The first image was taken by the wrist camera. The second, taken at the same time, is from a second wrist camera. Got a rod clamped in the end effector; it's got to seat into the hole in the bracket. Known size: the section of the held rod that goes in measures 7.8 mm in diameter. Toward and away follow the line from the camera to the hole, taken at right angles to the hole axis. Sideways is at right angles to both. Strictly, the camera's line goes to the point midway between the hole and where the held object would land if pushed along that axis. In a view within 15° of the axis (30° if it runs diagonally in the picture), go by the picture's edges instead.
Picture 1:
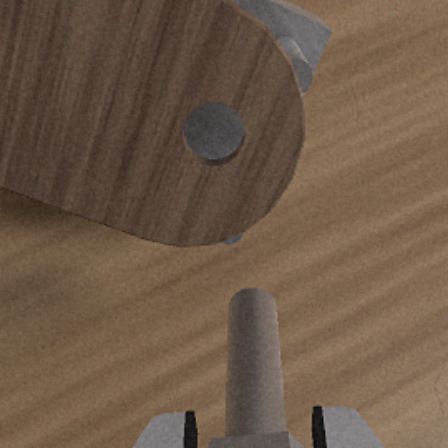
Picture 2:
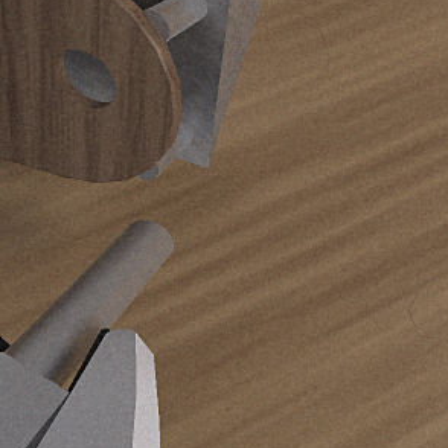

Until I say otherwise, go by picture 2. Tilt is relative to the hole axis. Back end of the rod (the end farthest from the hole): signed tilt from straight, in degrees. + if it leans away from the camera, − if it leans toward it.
2.4°
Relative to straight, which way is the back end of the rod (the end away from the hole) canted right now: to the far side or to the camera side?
Far side
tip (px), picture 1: (252, 308)
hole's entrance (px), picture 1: (214, 134)
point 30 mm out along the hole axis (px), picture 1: (218, 214)
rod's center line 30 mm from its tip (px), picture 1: (255, 430)
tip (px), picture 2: (150, 239)
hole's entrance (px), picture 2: (85, 79)
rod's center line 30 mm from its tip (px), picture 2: (50, 351)
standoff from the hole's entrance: 9 mm
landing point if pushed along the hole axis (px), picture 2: (170, 215)
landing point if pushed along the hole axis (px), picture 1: (248, 282)
